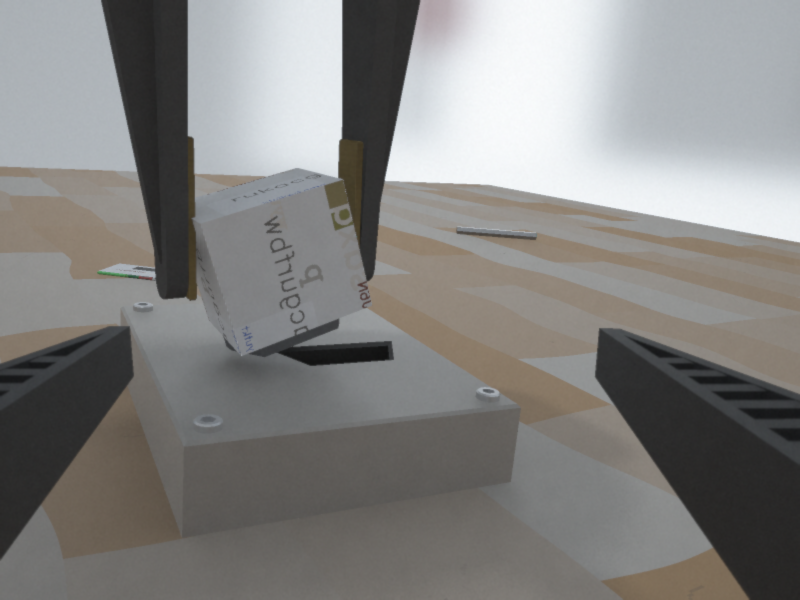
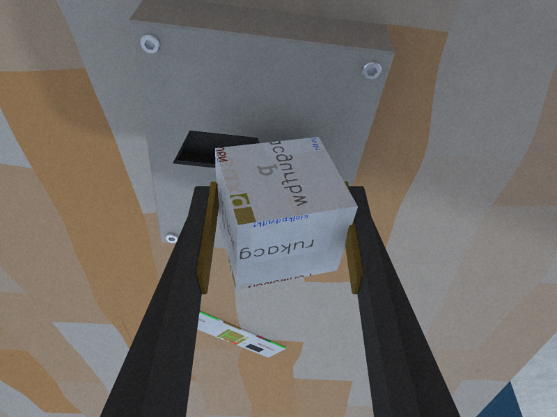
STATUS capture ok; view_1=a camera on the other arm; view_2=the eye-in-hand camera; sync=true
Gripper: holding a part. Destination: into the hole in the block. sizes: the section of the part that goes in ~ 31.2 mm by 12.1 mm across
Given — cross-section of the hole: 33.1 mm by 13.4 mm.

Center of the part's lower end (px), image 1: (294, 335)
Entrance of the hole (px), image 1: (342, 353)
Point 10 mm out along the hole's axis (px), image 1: (344, 316)
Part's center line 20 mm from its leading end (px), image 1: (273, 260)
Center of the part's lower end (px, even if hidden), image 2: (260, 165)
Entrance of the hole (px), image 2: (223, 152)
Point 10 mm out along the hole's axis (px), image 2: (219, 171)
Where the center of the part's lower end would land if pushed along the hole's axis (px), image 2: (261, 155)
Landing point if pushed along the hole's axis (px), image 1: (292, 357)
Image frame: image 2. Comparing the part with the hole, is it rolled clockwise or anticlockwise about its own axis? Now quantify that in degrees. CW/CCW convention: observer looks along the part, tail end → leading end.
Anticlockwise, 1.2 degrees
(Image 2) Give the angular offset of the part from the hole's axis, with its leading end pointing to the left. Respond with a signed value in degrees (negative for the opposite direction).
+18.3
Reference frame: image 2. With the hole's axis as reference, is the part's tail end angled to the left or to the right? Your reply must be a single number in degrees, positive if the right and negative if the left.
+18.3
